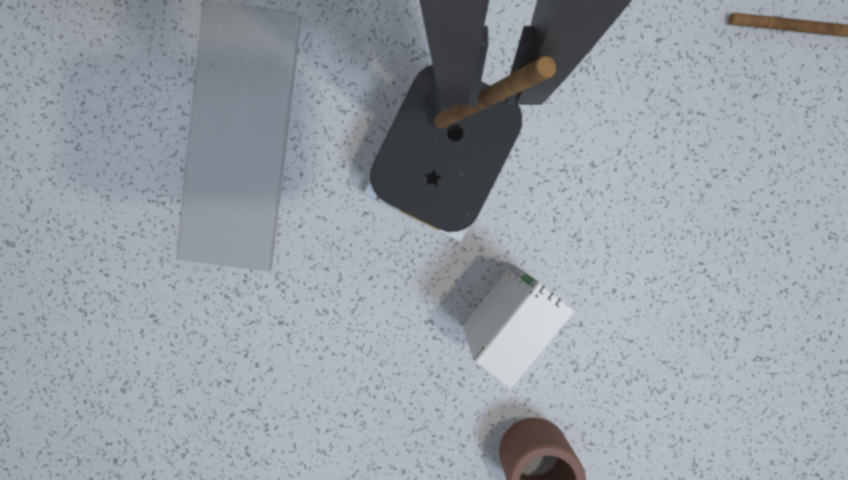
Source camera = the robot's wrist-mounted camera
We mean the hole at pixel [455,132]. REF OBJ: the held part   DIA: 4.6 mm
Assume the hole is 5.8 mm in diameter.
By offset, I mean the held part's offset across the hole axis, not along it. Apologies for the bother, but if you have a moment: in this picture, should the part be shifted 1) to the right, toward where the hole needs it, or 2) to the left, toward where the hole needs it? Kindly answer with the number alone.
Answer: 1

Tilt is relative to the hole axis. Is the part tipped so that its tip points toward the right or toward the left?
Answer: Its tip points toward the left.

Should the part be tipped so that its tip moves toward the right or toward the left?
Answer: Its tip should move toward the right.

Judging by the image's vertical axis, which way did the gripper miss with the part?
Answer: Up
